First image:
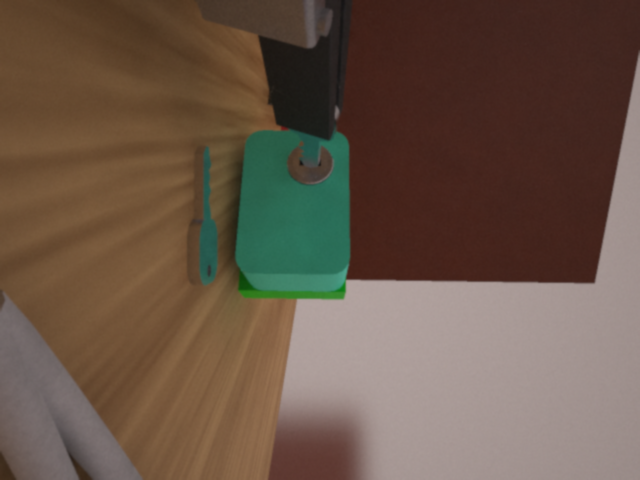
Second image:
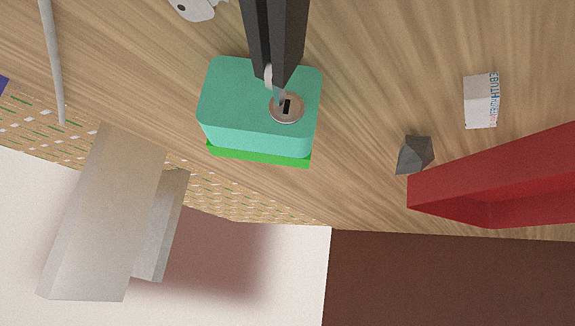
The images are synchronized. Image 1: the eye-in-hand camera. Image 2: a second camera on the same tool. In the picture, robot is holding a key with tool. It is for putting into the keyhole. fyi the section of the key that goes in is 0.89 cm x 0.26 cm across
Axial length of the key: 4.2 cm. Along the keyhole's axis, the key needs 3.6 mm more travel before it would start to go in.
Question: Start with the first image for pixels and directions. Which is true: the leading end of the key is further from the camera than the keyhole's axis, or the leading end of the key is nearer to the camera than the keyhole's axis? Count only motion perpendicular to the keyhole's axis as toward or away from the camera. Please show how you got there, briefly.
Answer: The first image: leading end at x=308, y=164, keyhole at x=310, y=162
The second image: leading end at x=281, y=101, keyhole at x=286, y=106
Let g be the gap along the axis, d the offset away from the first image's camera, and s the offset to the right in the first image
s ≈ -0.7 mm
In the first image it looks -0.7 mm out along the axis: 0.51 g + 0.86 d = -0.7
In the second image it looks -2.8 mm across the axis (right is positive): 1.0 d - 0.09 s = -2.8
Solving: g = 3.5 mm, d = -2.9 mm
Final answer: nearer

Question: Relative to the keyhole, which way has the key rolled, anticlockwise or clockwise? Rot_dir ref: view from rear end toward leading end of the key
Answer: clockwise

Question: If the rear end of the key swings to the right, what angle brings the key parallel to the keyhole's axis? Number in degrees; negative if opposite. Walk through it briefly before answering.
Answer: Leading end at x=308, y=164
20 mm back along its center line: x=309, y=137
If it were straight, that would be at x=306, y=136
The difference has a component of 2.0 px to the right
At about 2.69 px/mm, that's 2.0 / 2.69 = 0.7 mm
Its rear end leans asin(0.7 / 20) = 2° that way, so its leading end points to the left
Final answer: -2
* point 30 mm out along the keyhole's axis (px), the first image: x=308, y=119
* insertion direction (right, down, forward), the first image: [0.00, 0.34, 0.94]
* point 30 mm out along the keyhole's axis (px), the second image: x=286, y=73
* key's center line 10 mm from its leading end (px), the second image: x=280, y=92
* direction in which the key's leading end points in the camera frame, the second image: [0.01, 0.30, 0.95]
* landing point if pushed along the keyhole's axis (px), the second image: x=281, y=105
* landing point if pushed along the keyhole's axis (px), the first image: x=308, y=168
